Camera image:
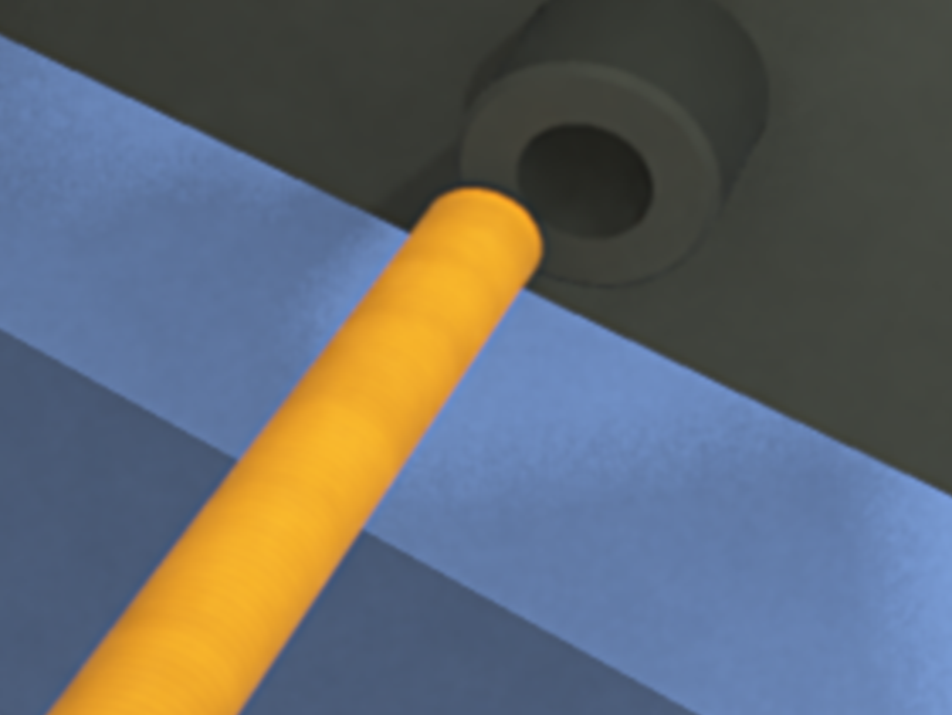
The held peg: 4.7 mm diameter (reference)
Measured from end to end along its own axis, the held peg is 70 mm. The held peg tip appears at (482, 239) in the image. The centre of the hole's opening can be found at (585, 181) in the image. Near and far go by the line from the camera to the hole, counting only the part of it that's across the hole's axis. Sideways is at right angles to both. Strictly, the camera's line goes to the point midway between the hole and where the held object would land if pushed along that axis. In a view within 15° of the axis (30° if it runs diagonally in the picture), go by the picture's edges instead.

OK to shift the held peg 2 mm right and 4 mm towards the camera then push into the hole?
Yes. It's already straight, so go ahead.

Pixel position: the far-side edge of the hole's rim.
(555, 229)

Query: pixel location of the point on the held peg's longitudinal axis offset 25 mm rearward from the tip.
(199, 637)

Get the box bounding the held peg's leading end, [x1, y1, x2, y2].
[423, 189, 540, 288]

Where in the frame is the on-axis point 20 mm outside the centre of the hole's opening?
(411, 473)

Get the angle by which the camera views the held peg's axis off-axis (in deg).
38 degrees

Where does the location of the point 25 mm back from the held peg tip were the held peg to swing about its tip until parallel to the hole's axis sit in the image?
(228, 637)

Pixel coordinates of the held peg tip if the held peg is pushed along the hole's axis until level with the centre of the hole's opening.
(492, 224)
